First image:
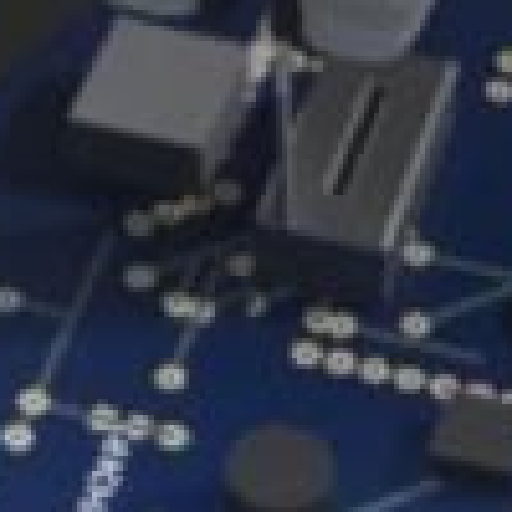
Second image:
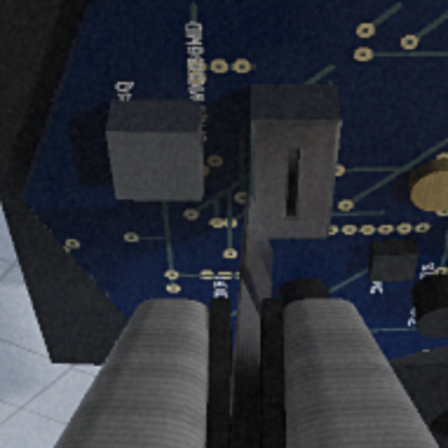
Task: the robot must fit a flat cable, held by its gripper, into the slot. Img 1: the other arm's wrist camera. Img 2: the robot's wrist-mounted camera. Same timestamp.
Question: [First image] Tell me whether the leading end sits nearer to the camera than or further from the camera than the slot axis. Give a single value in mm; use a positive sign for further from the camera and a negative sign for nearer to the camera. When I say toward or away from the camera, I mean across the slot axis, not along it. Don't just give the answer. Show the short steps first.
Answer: The first image: leading end at (285, 178), slot at (358, 136)
The second image: leading end at (259, 223), slot at (292, 186)
Let g be the gap along the axis, d the offset away from the first image's camera, and s the offset to the right in the first image
s ≈ -4.0 mm
In the first image it looks -2.6 mm out along the axis: 0.71 g + 0.71 d + 0.01 s = -2.6
In the second image it looks 3.4 mm out along the axis: 0.74 g - 0.67 d - 0.11 s = 3.4
Solving: g = 0.4 mm, d = -4.0 mm
So: -4.0
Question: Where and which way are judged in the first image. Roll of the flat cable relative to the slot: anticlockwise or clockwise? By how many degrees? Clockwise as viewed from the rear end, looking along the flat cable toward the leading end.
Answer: 15° anticlockwise
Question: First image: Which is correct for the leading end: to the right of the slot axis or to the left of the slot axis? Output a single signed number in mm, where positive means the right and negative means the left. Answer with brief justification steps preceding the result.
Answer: Leading end at (285, 178), slot at (358, 136)
Gap along the axis ≈ 0.3 mm
Pushed straight in, it lands at (285, 183)
Its miss has a component of 70.9 px to the left
Scale that way ≈ 17.71 px/mm
Offset = 70.9 / 17.71 = 4.0 mm
So: -4.0
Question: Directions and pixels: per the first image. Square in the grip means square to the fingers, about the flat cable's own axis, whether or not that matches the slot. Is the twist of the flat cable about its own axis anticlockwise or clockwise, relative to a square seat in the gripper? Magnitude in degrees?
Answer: 15° anticlockwise
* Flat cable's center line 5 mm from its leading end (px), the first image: (283, 112)
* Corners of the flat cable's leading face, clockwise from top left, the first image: (282, 127), (290, 127), (287, 231), (279, 231)
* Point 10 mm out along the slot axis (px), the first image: (366, 7)
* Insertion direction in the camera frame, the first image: [-0.02, 0.71, 0.70]
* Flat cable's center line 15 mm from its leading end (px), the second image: (251, 356)
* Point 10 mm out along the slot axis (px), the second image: (297, 274)
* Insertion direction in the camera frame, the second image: [0.00, -0.60, 0.80]
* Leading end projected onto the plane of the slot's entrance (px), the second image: (259, 220)
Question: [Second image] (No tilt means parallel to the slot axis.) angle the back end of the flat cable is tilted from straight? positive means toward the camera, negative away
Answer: +2°
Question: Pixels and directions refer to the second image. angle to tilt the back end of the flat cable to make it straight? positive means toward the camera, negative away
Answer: -2°
